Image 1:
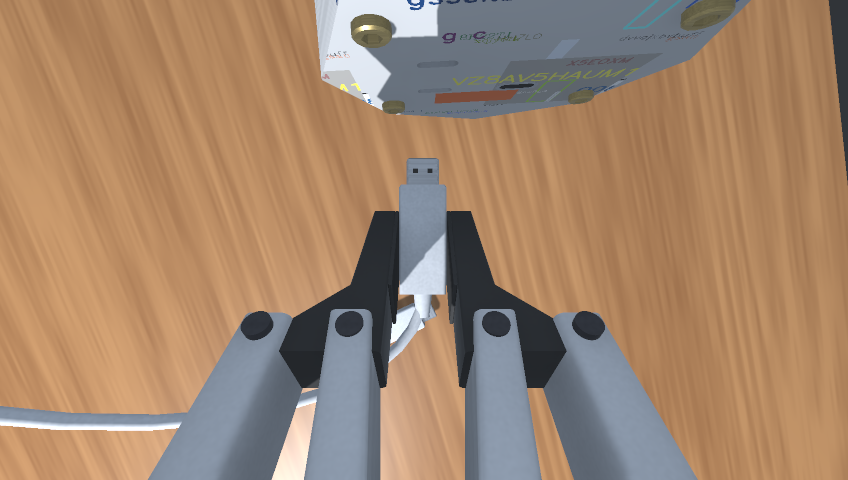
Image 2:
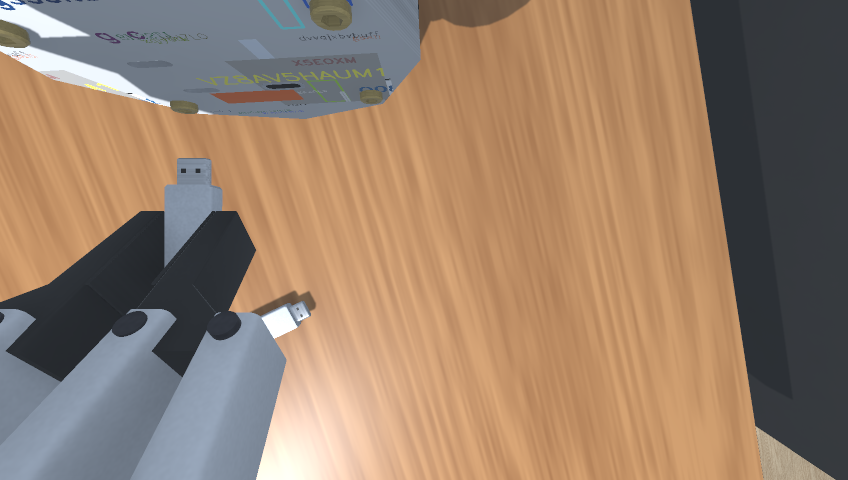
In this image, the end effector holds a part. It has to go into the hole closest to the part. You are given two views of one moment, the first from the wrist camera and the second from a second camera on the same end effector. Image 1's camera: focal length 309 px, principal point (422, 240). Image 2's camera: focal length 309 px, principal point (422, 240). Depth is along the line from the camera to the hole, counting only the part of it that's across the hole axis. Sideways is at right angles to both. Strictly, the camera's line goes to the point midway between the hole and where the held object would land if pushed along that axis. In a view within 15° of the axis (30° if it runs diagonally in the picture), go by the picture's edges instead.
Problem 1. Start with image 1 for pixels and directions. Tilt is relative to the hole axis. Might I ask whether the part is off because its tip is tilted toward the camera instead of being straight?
No

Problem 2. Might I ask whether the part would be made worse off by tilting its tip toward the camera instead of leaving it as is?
No

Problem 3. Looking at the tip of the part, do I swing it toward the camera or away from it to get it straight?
Toward

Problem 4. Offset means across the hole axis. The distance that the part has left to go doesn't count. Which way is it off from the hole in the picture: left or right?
Left

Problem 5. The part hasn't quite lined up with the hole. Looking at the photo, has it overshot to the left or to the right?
It has overshot to the left.

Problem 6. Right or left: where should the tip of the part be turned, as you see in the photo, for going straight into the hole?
left
